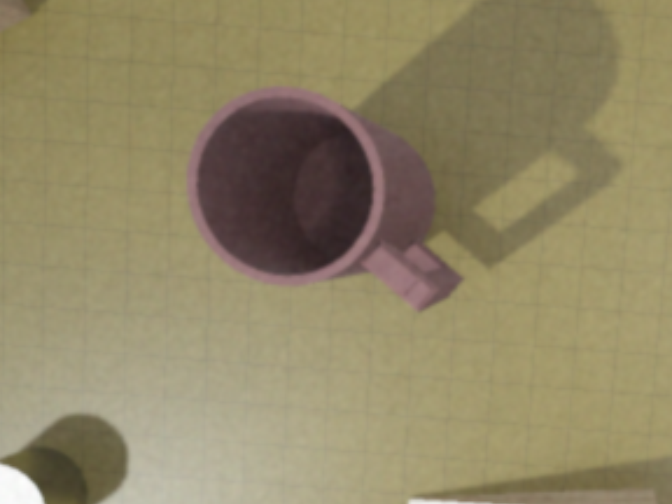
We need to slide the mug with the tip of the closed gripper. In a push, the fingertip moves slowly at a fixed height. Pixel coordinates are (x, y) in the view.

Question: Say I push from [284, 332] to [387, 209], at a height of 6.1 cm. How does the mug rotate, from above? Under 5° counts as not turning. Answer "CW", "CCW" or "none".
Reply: CCW
